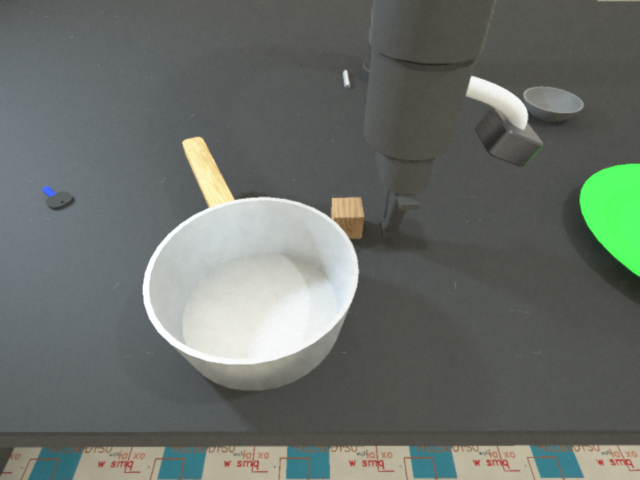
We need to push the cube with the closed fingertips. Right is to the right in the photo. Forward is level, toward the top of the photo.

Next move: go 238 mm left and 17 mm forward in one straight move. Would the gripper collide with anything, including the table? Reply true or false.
true
